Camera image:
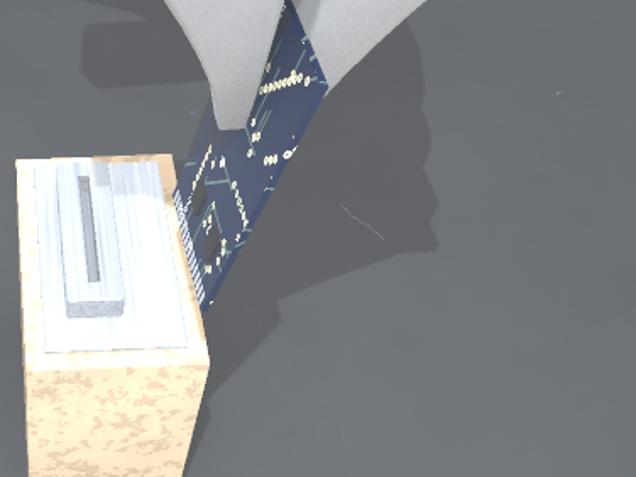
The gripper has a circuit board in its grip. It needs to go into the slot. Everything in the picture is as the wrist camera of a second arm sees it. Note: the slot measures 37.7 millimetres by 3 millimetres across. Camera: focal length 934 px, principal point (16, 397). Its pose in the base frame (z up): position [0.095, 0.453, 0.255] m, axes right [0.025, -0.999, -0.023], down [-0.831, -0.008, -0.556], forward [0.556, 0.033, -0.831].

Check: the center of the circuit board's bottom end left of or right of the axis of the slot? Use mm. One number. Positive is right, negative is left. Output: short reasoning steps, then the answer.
Tip at (188, 251), slot at (88, 226)
Gap along the axis ≈ 15.2 mm
Pushed straight in, it lands at (180, 294)
Its miss has a component of 98.9 px right
Scale that way ≈ 4.01 px/mm
Offset = 98.9 / 4.01 = 24.7 mm
Answer: 24.7

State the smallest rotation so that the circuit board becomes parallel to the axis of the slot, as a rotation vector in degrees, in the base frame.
[-12, -2, 0]

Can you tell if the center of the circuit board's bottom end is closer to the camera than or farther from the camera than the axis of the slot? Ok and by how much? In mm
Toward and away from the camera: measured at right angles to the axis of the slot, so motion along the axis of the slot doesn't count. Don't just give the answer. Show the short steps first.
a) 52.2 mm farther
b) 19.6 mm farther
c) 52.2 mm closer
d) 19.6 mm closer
Tip at (188, 251), slot at (88, 226)
Gap along the axis ≈ 15.2 mm
Pushed straight in, it lands at (180, 294)
Its miss has a component of 58.3 px closer to the camera
Scale that way ≈ 2.98 px/mm
Offset = 58.3 / 2.98 = 19.6 mm
Answer: d

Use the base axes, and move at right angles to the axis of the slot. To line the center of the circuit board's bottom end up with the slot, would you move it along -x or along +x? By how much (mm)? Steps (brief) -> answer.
Move right ≈ -24.7 mm, along [-0.13, -0.99, 0.00]
Move farther from the camera ≈ 19.6 mm, along [0.99, -0.13, 0.00]
x: -24.7 × -0.13 + 19.6 × 0.99 = 22.6 mm
Answer: 22.6 mm +x

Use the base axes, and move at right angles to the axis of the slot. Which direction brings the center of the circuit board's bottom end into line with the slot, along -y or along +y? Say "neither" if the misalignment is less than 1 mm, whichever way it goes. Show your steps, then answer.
Move right ≈ -24.7 mm, along [-0.13, -0.99, 0.00]
Move farther from the camera ≈ 19.6 mm, along [0.99, -0.13, 0.00]
y: -24.7 × -0.99 + 19.6 × -0.13 = 21.9 mm
Answer: +y

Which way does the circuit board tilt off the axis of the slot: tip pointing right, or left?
left

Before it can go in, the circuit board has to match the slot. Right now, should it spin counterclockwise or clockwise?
clockwise

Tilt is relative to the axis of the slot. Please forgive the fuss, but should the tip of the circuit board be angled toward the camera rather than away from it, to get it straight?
No

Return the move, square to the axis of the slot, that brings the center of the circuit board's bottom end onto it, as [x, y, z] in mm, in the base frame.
[22.7, 21.9, 0.0]

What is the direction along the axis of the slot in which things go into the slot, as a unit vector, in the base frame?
[0.00, 0.00, -1.00]
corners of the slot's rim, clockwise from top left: (77, 175), (88, 175), (100, 281), (88, 282)
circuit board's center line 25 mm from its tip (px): (228, 168)
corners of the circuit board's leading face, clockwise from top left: (171, 196), (177, 196), (206, 312), (199, 311)
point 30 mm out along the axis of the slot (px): (94, 134)
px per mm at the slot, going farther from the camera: 2.8
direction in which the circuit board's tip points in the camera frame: [-0.19, 0.57, 0.80]
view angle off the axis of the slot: 44 degrees
